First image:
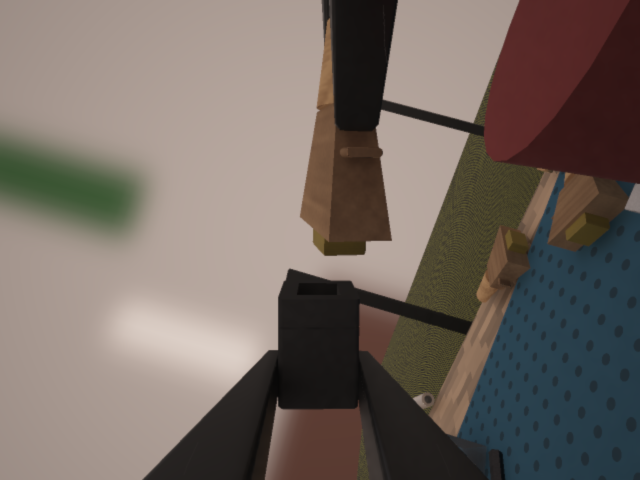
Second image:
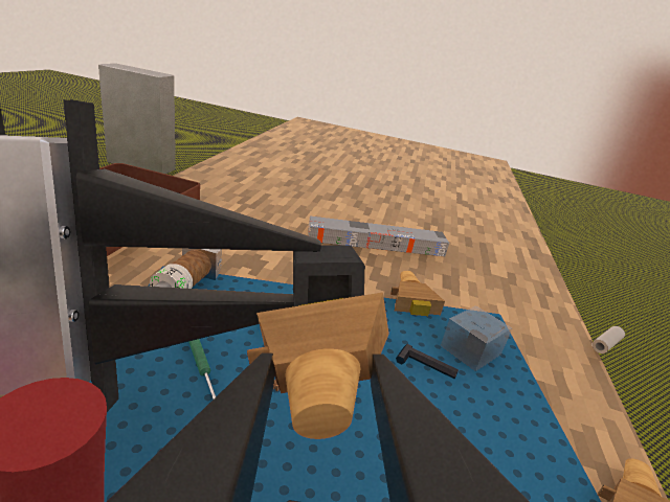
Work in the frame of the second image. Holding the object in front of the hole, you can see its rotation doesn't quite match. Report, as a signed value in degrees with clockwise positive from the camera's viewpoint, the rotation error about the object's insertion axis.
-11 degrees
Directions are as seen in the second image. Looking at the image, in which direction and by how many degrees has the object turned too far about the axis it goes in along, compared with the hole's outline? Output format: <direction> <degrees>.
counterclockwise 11
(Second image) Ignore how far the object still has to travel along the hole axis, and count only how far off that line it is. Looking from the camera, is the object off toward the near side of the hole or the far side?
Far side
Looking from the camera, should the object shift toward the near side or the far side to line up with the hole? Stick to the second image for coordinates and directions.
Near side
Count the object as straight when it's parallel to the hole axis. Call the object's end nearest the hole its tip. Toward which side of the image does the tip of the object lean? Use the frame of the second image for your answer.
Right
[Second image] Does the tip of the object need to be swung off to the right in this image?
No.
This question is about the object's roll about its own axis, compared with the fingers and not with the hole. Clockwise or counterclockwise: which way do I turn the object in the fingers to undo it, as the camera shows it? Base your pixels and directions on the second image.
clockwise
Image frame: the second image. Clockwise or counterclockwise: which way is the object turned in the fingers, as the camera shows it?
counterclockwise
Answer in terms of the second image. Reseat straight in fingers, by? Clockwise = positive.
+11°
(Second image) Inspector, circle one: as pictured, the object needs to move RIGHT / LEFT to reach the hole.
Right
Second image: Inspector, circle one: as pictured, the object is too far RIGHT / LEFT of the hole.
Left
